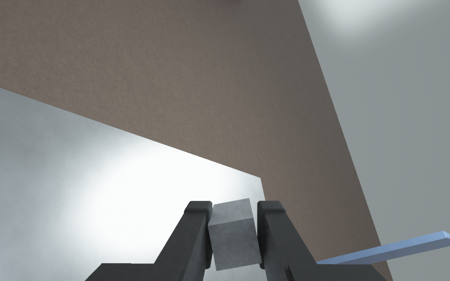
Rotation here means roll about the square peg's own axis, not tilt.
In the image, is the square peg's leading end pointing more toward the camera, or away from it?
Away
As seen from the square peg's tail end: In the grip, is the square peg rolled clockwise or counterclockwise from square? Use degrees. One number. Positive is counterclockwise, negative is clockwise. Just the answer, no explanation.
10.5
